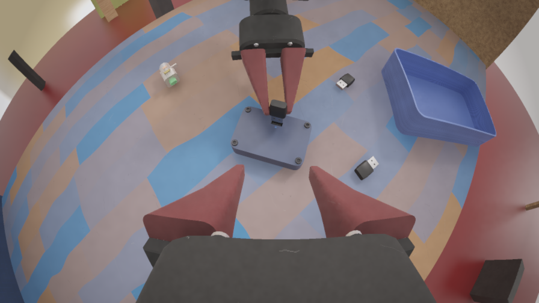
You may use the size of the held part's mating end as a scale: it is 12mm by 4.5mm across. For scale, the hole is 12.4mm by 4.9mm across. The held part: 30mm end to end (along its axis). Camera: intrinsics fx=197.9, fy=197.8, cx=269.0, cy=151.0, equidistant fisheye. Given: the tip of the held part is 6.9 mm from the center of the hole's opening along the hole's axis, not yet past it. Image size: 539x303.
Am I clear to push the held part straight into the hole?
Yes. It's lined up and straight, so guide it straight in.
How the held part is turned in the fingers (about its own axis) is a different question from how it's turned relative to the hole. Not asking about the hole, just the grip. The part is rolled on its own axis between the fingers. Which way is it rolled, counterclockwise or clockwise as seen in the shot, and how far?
Clockwise, 21°
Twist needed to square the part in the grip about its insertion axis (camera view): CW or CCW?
CCW
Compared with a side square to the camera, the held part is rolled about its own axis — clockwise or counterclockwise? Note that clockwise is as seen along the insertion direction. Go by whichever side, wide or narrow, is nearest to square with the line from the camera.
clockwise
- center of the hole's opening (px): (276, 123)
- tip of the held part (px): (277, 120)
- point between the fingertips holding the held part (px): (278, 114)
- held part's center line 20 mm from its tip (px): (278, 109)
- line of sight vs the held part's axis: 30°
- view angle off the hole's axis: 29°
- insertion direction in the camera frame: [-0.01, 0.35, 0.94]
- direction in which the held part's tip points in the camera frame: [-0.01, 0.36, 0.93]
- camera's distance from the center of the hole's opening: 21.3 cm
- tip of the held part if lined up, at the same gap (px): (277, 120)
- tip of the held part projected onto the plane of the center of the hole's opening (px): (276, 123)
